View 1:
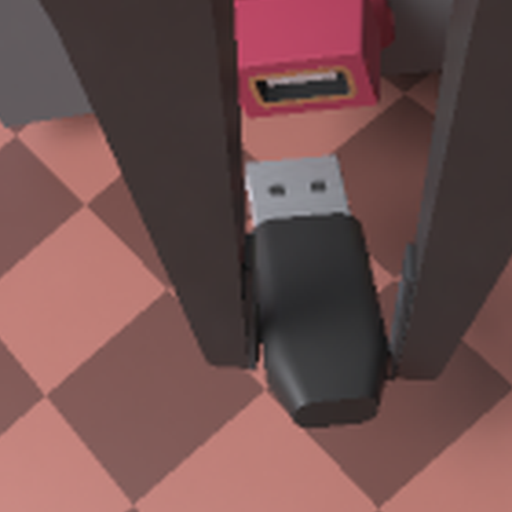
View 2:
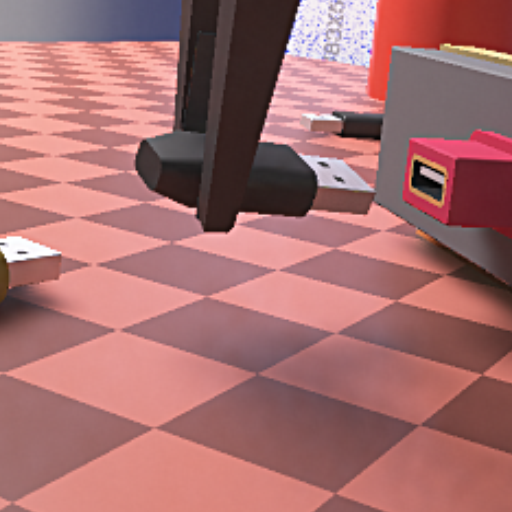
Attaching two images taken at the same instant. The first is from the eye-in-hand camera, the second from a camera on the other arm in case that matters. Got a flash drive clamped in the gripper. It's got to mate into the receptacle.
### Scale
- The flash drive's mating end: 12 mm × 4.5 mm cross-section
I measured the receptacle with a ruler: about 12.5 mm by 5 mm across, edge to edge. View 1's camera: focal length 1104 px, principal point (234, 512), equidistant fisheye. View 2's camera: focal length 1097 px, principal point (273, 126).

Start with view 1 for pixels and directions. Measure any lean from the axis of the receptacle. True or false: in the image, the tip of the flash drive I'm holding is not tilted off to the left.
False
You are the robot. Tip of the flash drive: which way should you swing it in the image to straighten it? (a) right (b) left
a
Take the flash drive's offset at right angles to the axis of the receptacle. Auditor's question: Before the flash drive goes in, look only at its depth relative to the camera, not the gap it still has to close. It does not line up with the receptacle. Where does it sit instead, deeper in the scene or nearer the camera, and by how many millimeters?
Deeper in the scene, 2.3 mm
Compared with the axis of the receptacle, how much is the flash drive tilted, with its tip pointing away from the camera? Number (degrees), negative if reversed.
9
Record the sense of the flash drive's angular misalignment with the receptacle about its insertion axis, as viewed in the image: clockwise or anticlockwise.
clockwise
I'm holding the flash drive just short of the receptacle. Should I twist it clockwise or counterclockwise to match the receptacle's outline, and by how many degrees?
Counterclockwise, 15 degrees.
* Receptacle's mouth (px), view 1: (302, 87)
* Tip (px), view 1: (291, 169)
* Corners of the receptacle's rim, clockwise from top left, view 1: (253, 80), (343, 70), (351, 93), (263, 103)
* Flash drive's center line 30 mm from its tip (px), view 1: (325, 351)
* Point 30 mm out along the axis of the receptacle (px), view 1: (288, 272)
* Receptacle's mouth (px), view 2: (427, 180)
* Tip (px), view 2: (354, 187)
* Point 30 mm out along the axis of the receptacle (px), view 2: (259, 171)
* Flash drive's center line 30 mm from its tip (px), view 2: (197, 169)
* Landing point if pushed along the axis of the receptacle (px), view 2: (423, 190)
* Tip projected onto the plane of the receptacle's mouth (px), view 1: (297, 97)
